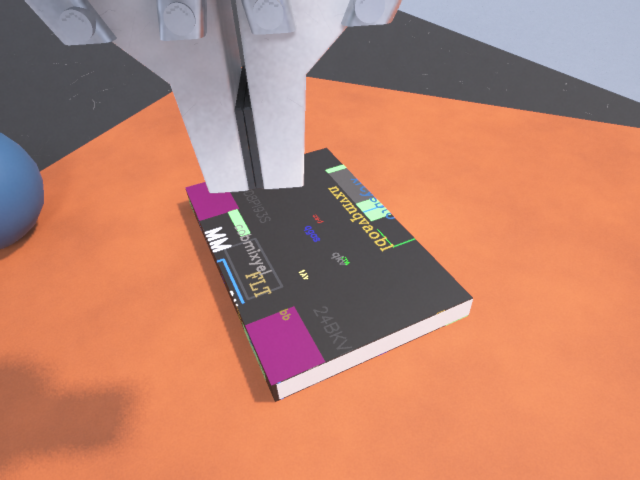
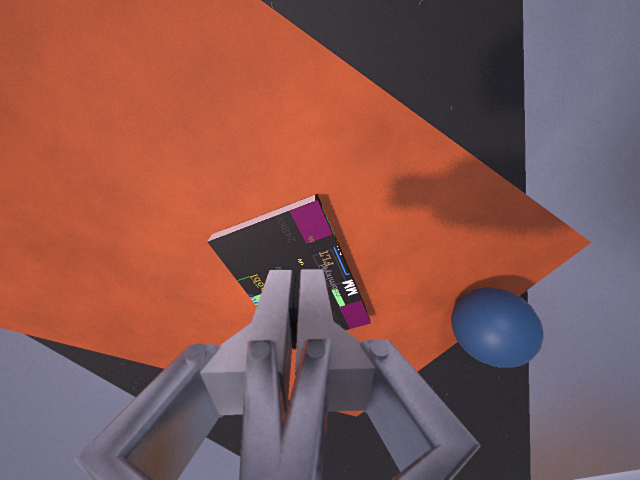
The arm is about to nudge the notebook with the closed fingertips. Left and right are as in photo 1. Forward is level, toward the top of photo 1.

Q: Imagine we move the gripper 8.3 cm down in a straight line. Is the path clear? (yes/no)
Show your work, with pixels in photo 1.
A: Path of the gripper's tip: [258, 162] to [291, 372]
Height above the table: 11.9 cm to 3.6 cm
Nothing is in the way.
Answer: yes
